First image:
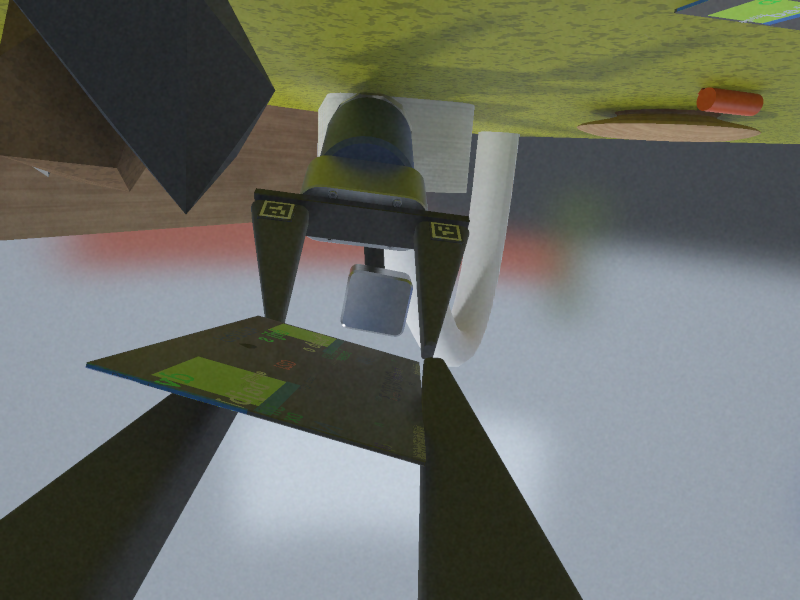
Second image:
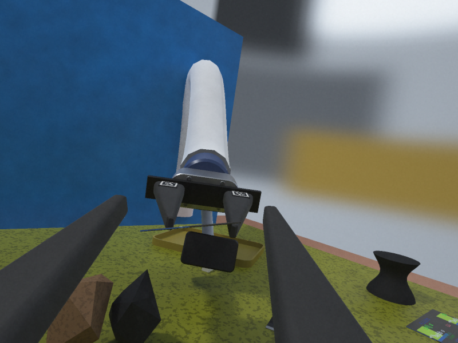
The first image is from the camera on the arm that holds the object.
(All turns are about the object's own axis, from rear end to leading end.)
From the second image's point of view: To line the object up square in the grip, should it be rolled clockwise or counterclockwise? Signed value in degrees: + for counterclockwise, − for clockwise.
-12

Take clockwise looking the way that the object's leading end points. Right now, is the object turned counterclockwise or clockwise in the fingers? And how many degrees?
Clockwise, 12°

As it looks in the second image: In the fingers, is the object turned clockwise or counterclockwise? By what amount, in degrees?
Counterclockwise, 12°

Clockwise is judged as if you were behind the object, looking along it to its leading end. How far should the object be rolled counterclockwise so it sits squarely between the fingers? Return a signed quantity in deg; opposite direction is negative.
12
